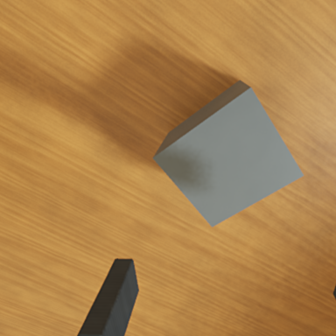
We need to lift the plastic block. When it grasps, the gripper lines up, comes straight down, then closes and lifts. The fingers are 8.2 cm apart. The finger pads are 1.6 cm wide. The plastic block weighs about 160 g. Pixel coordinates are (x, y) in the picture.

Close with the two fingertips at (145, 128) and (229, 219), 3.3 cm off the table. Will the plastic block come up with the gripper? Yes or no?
Yes
